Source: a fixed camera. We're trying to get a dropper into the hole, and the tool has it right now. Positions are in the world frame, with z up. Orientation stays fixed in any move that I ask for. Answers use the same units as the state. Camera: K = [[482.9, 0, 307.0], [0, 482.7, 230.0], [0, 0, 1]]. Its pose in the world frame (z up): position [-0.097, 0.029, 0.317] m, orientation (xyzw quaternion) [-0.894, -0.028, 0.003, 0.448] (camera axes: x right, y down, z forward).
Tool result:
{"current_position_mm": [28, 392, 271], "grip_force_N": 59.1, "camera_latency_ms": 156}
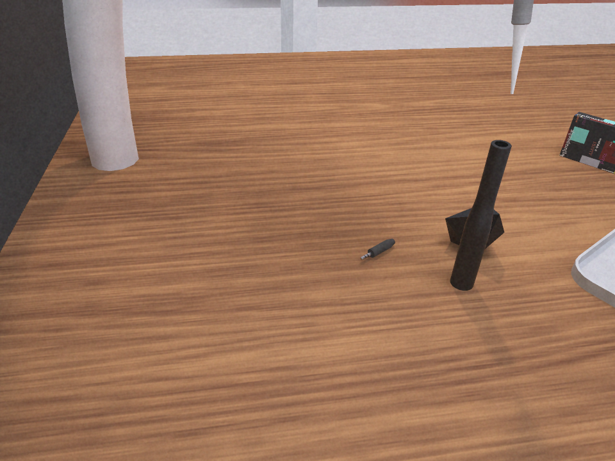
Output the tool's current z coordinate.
271 mm
